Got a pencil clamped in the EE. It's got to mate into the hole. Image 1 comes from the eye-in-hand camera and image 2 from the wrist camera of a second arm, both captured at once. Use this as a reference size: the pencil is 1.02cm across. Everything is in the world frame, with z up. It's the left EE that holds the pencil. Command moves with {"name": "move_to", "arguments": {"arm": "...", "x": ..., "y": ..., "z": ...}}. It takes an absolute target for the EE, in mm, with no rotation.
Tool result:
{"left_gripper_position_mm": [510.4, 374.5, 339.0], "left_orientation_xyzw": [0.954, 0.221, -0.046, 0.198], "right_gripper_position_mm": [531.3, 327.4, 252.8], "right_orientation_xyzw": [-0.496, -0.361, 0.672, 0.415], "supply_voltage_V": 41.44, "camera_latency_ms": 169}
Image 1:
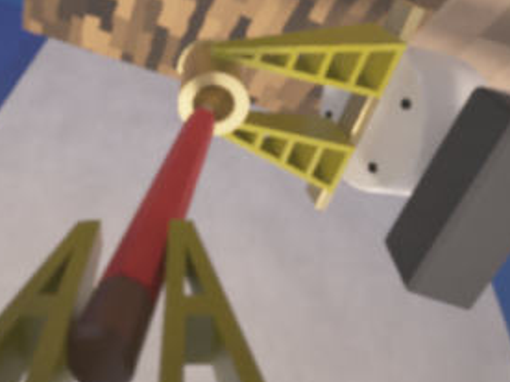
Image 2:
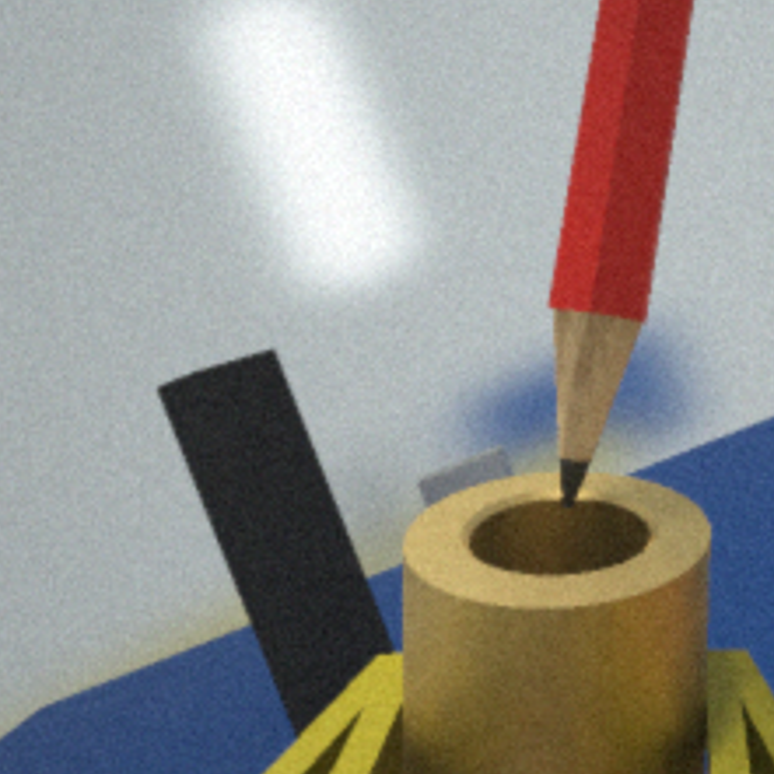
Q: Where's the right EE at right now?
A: [531.3, 327.4, 252.8]
